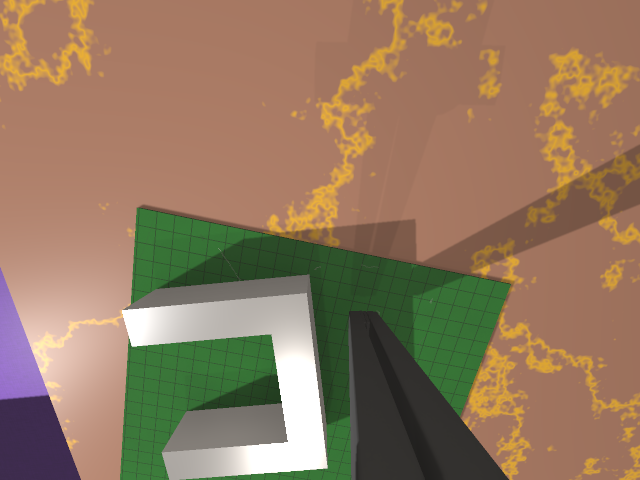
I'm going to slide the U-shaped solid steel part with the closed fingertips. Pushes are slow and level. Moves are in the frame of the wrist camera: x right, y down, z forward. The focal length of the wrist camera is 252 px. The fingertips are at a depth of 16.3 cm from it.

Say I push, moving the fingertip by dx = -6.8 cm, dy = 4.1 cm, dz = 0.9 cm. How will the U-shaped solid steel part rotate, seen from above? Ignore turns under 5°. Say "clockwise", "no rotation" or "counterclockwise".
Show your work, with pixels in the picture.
The push goes from (362, 318) to (259, 375).
In the picture, it goes mostly left.
The center of mass is at (256, 375).
The push's line passes through the center of mass.
Pushing left, through the center of mass, slides it with almost no turn.
Answer: no rotation

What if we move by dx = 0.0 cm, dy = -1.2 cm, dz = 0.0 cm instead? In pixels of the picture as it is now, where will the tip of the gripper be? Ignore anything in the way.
(362, 300)

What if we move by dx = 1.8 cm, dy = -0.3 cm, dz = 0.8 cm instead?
(386, 309)

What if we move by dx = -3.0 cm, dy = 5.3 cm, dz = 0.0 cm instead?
(315, 401)

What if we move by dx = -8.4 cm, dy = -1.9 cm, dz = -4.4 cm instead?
(198, 308)
